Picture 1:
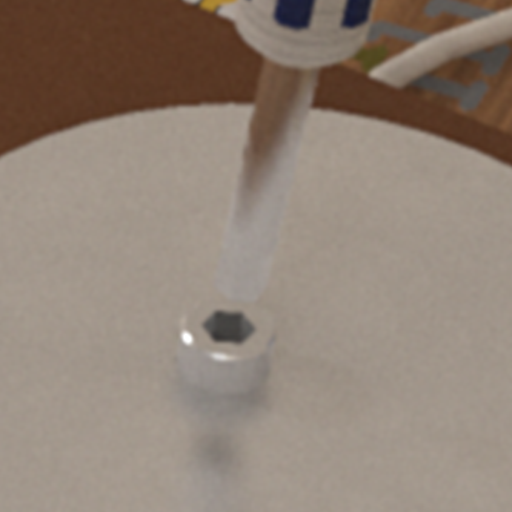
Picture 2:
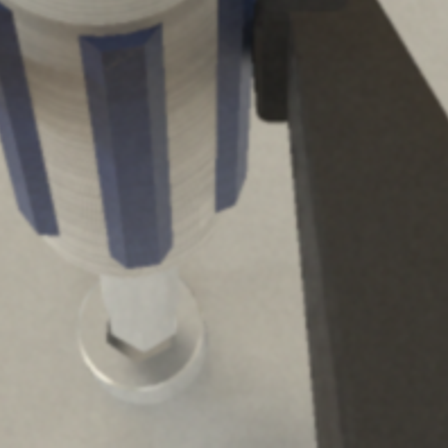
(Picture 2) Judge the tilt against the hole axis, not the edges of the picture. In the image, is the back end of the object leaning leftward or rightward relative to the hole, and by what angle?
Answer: Rightward, 4°
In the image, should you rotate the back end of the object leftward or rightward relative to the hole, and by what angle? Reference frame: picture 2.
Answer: Leftward, 4°
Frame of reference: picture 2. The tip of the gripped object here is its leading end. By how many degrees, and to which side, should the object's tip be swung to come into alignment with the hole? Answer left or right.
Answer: 4 degrees, right
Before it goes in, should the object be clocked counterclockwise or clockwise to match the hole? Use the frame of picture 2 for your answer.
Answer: clockwise
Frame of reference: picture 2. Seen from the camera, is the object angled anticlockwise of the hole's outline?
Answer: Yes
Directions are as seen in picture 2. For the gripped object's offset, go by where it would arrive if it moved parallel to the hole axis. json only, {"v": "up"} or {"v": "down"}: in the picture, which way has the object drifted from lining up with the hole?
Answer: {"v": "down"}
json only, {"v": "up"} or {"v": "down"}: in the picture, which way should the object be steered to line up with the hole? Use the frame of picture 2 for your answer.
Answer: {"v": "up"}
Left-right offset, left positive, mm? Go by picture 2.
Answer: -1.3 mm
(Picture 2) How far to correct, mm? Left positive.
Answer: 1.3 mm
